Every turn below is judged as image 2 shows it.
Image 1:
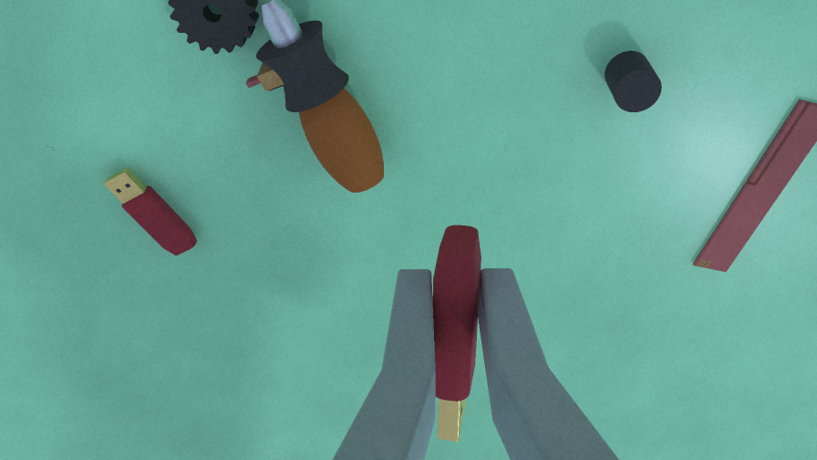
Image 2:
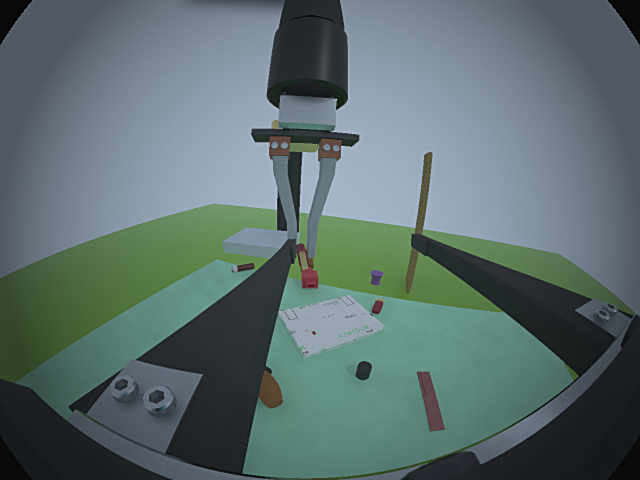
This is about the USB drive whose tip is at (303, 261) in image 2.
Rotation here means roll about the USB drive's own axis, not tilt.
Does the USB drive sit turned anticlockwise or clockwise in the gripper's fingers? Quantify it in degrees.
anticlockwise, 11 deg
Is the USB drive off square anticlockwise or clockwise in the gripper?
anticlockwise
